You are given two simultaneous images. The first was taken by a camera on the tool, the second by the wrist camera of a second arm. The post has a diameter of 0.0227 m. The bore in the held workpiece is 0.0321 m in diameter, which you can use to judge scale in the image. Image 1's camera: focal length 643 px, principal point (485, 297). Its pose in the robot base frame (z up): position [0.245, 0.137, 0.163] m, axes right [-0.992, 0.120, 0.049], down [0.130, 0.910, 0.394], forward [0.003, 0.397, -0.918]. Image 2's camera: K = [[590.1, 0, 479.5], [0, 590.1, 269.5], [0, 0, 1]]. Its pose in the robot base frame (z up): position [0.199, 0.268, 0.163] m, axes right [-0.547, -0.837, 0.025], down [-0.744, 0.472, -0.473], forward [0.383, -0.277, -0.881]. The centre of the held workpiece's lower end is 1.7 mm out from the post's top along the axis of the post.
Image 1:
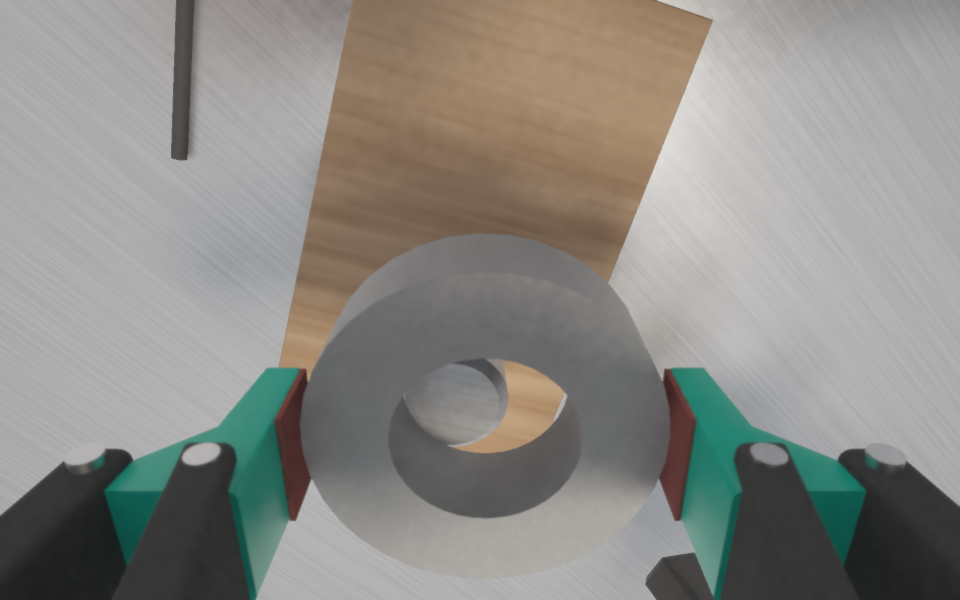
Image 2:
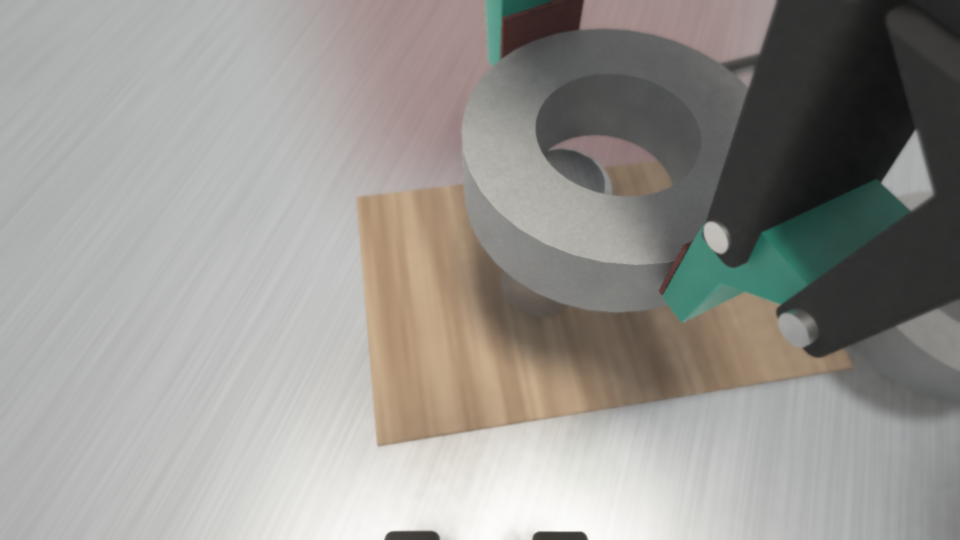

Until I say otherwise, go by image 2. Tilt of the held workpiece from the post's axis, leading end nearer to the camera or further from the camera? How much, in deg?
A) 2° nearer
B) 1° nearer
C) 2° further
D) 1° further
A

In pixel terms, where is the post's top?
(564, 181)

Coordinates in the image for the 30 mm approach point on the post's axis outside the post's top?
(588, 81)

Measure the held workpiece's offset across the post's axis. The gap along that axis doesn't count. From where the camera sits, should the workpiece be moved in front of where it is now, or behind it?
behind

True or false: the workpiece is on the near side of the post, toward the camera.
True

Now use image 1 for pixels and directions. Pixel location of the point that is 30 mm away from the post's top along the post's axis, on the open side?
(452, 512)

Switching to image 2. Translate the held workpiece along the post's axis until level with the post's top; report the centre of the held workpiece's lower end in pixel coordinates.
(600, 193)

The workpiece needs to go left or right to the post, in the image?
Left

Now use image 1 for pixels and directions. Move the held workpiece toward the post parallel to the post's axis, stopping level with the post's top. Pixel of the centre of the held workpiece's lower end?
(484, 380)

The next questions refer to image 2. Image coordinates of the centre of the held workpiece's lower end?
(601, 189)

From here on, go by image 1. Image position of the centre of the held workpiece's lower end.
(485, 384)

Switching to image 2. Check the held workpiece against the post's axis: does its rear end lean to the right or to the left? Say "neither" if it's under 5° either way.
neither

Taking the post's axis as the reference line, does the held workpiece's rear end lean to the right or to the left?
left

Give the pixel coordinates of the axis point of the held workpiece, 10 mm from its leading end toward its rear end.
(609, 159)

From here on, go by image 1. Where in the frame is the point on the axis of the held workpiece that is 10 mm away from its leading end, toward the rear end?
(485, 414)

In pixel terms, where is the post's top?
(451, 405)

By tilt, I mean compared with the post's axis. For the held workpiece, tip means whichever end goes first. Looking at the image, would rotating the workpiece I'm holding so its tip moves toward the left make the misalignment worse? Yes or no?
No

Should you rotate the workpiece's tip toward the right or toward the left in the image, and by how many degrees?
Toward the left, 3°
